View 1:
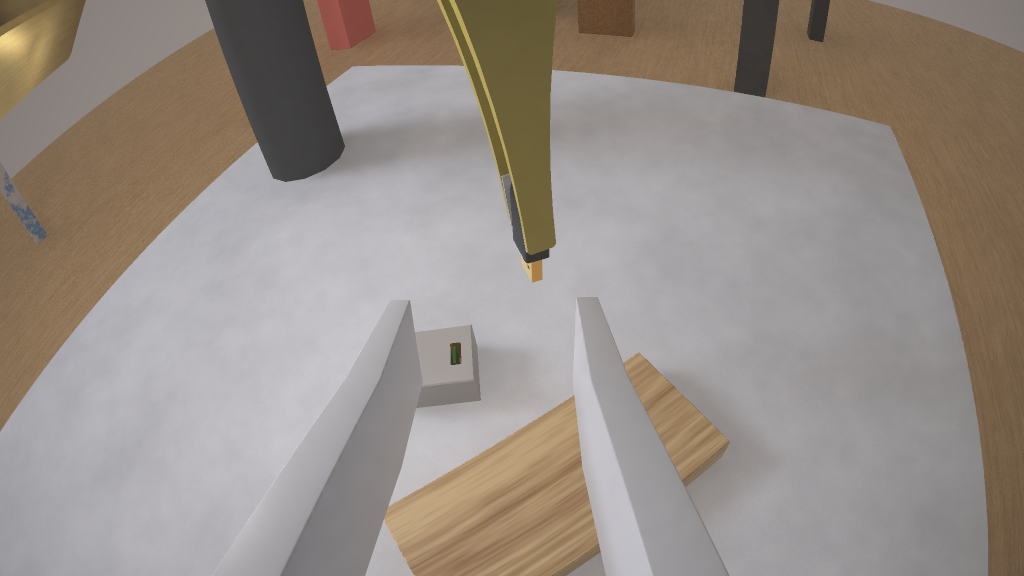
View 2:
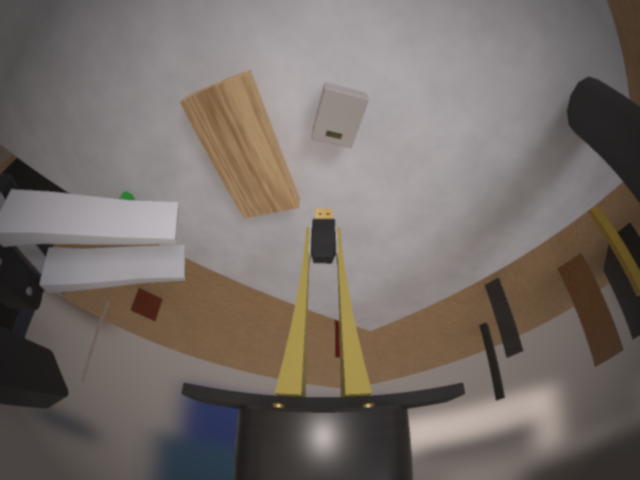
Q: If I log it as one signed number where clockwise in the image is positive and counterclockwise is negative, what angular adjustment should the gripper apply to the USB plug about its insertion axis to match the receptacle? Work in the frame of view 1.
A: 14°
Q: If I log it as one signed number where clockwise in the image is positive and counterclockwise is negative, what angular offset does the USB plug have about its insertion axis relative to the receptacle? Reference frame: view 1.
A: -14°
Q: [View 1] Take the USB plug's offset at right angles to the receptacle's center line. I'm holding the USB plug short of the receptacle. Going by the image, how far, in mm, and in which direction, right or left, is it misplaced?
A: 38.4 mm, right
